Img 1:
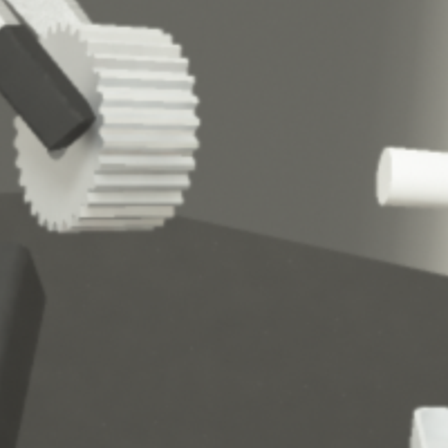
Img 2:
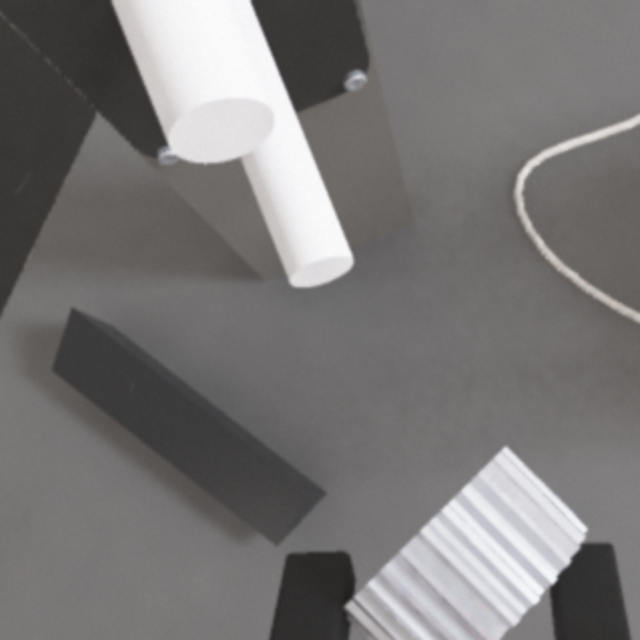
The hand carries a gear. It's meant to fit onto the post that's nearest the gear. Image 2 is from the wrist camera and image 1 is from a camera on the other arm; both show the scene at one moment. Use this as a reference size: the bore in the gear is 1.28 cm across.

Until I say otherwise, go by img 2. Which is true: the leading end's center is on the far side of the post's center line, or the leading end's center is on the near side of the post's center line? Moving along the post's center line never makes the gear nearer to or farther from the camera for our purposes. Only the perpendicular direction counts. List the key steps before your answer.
Img 2: leading end at [423, 527], post at [322, 271]
Img 1: leading end at [148, 129], post at [384, 176]
Let g be the gap along the axis, d the offset away from img 2's camera, and s the offset to the right in img 2
s ≈ -0.1 mm
In img 2 it looks 45.3 mm out along the axis: 0.94 g + 0.34 d = 45.3
In img 1 it looks -5.3 mm across the axis (down is positive): 0.98 d + 0.2 s = -5.3
Solving: g = 50.1 mm, d = -5.4 mm
Answer: Near side
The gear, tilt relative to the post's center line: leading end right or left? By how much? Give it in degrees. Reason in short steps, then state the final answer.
Leading end at [423, 527]
10 mm back along its center line: [464, 568]
If it were straight, that would be at [445, 581]
The difference has a component of 22.5 px right
At about 5.77 px/mm, that's 22.5 / 5.77 = 3.9 mm
Its back end leans asin(3.9 / 10) = 23° that way, so its leading end points left
Answer: 23° left
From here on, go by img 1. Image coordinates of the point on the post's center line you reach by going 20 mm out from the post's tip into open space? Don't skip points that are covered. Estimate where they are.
[291, 167]
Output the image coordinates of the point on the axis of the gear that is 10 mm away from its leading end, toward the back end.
[102, 127]
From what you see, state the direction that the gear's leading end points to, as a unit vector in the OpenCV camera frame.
[0.78, 0.03, 0.63]
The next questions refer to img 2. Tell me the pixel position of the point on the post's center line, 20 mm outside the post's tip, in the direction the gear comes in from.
[362, 373]
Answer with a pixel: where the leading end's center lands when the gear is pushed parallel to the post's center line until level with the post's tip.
[317, 262]
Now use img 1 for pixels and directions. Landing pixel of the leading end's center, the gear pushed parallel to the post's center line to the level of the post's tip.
[387, 151]
